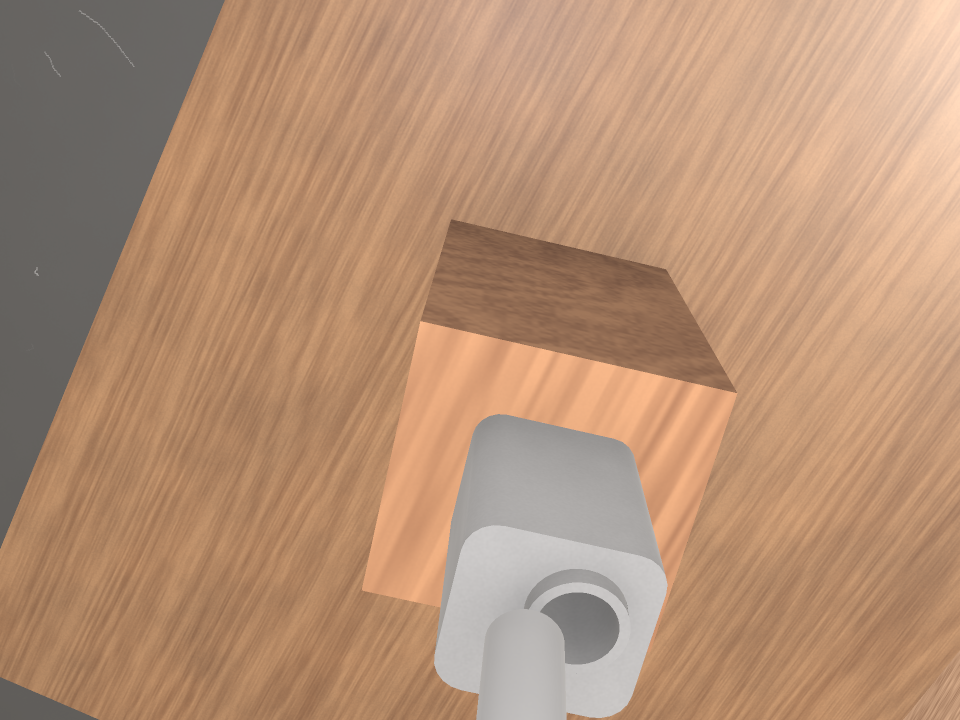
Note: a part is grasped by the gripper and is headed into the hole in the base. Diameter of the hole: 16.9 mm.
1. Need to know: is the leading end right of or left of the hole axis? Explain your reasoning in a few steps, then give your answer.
Leading end at [524, 638], hole at [577, 628]
Gap along the axis ≈ 3.2 mm
Pushed straight in, it lands at [524, 628]
Its miss has a component of 52.5 px left
Scale that way ≈ 5.02 px/mm
Offset = 52.5 / 5.02 = 10.5 mm
So: Left

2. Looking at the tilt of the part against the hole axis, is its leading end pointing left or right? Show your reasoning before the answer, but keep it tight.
Leading end at [524, 638]
20 mm back along its center line: [522, 702]
If it were straight, that would be at [525, 704]
The difference has a component of 3.5 px left
At about 5.61 px/mm, that's 3.5 / 5.61 = 0.6 mm
Its back end leans asin(0.6 / 20) = 2° that way, so its leading end points right
So: Right

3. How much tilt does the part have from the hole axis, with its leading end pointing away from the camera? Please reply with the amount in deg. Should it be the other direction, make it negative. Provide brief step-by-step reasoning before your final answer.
If it were straight, the part would be seen about 35° from end-on
It's seen about 34° from end-on
Its back end leans 35 - 34 = 1° closer to the camera, so its leading end points farther from the camera
So: 1
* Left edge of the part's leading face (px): [495, 638]
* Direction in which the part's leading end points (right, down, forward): [0.06, -0.31, 0.95]
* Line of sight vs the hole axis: 34°
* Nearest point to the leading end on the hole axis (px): [578, 638]
